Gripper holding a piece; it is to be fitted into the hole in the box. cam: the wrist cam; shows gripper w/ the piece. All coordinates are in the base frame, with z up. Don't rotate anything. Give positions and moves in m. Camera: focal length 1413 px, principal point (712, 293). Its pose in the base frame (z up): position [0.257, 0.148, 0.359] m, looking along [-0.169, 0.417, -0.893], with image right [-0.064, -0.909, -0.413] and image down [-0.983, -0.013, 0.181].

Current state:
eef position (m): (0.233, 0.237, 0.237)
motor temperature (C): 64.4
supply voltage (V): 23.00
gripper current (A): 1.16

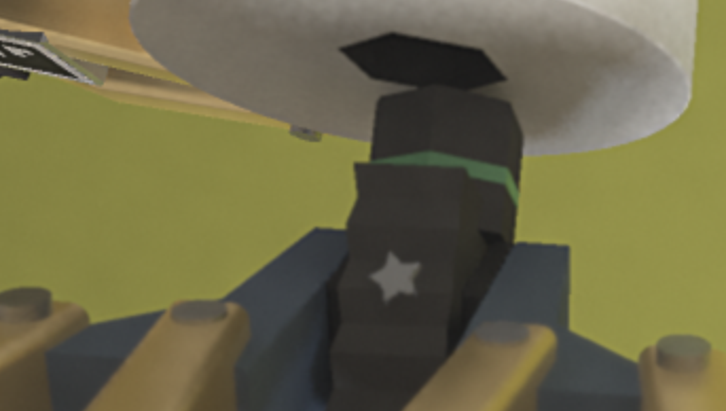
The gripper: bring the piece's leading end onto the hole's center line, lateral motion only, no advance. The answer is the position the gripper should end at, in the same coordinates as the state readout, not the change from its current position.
(0.236, 0.235, 0.245)
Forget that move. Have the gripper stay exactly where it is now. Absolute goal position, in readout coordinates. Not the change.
(0.233, 0.237, 0.237)
